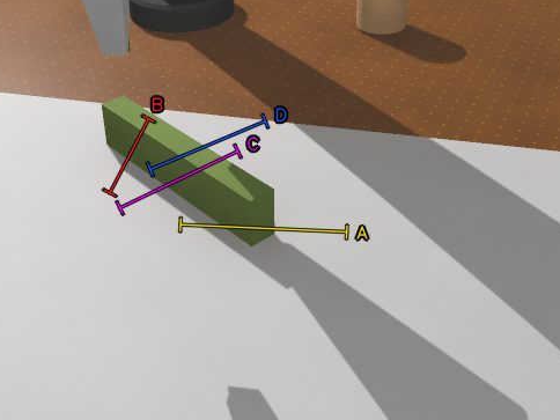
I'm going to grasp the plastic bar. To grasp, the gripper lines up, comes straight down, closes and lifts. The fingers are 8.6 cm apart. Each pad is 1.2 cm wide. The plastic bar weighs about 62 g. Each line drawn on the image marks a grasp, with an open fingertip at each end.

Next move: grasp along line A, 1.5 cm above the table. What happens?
A finger catches its edge, and pushes it aside.
